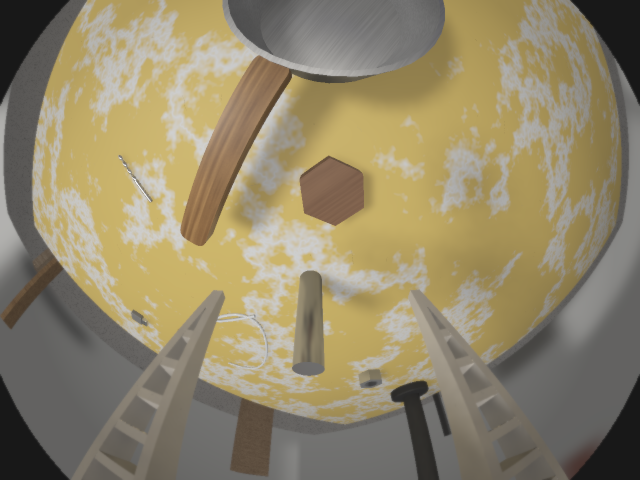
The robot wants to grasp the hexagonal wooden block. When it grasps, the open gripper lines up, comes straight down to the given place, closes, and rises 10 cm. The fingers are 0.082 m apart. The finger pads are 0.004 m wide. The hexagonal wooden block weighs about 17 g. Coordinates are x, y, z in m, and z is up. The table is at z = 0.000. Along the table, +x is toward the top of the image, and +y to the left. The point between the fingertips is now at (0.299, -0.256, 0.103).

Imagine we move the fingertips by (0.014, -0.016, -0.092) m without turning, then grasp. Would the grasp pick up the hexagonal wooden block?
Yes
